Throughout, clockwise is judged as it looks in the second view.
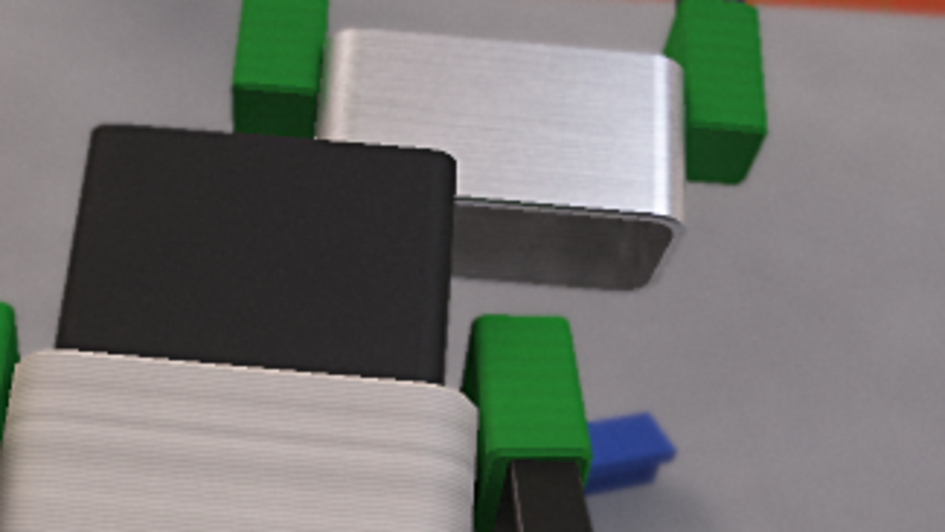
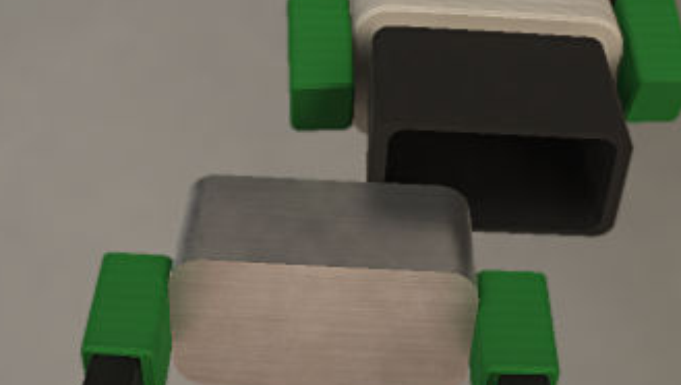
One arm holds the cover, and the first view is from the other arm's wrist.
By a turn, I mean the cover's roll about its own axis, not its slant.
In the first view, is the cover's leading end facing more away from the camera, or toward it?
Toward
